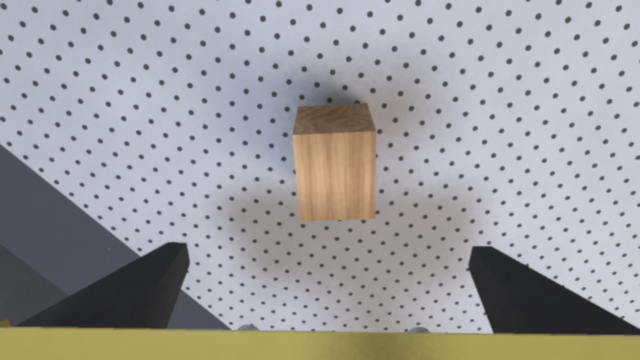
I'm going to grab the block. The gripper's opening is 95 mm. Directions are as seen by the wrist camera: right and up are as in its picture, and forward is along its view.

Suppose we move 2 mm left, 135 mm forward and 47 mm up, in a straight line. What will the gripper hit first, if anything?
The table

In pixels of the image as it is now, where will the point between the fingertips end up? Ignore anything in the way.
(321, 147)

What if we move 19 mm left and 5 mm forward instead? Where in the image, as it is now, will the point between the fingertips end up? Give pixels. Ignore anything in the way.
(274, 251)

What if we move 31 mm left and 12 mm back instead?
(230, 261)

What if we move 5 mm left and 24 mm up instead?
(315, 183)

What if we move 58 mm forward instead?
(326, 232)
